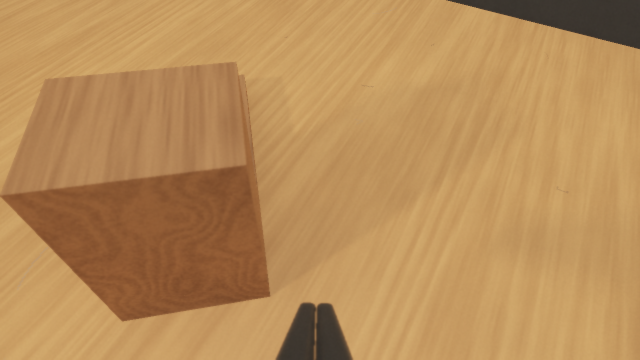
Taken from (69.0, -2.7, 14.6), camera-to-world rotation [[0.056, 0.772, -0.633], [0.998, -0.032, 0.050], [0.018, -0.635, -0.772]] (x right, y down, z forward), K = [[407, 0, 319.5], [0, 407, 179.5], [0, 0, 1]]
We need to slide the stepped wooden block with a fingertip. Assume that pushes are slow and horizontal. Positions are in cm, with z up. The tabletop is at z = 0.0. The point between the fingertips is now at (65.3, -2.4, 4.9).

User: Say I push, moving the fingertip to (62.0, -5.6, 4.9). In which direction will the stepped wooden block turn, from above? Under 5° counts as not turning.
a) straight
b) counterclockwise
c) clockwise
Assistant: a

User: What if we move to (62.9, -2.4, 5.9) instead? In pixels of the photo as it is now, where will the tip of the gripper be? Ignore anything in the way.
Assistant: (311, 212)

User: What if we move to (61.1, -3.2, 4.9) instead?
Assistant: (282, 183)

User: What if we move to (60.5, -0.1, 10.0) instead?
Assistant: (410, 13)

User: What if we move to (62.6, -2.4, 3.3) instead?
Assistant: (311, 252)

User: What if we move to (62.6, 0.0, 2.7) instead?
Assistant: (383, 257)

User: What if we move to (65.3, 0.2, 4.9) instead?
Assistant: (422, 312)
